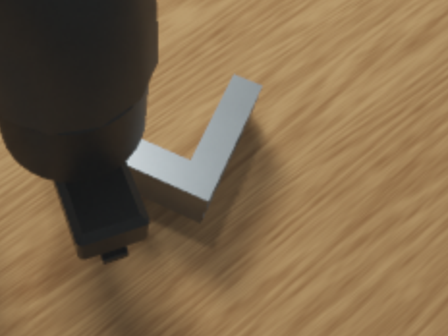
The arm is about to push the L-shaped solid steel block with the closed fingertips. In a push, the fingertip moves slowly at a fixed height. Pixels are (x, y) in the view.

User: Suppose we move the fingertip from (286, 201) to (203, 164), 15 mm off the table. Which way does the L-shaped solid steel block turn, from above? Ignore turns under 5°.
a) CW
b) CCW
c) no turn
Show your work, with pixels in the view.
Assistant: In the view, it goes mostly left.
The center of mass is at (184, 155).
The push's line passes through the center of mass.
Pushing left, through the center of mass, slides it with almost no turn.
Answer: c
